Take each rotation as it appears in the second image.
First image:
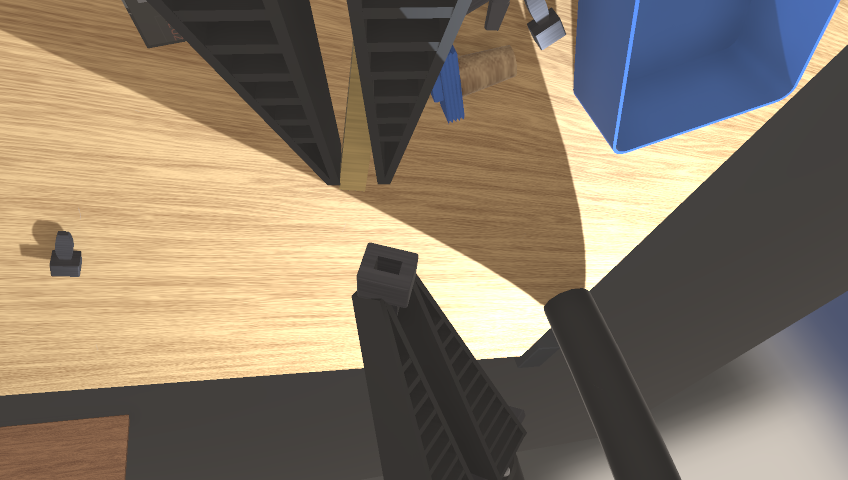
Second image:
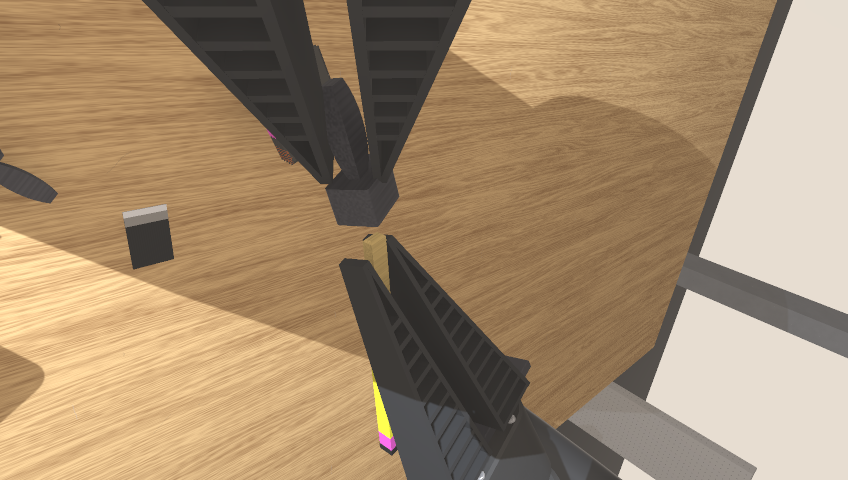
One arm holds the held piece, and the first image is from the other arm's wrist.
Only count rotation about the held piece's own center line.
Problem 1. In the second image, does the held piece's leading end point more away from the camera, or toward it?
Away
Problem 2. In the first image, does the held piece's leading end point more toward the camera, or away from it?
Toward
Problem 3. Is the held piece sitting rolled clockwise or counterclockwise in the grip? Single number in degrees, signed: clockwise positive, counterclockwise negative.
22
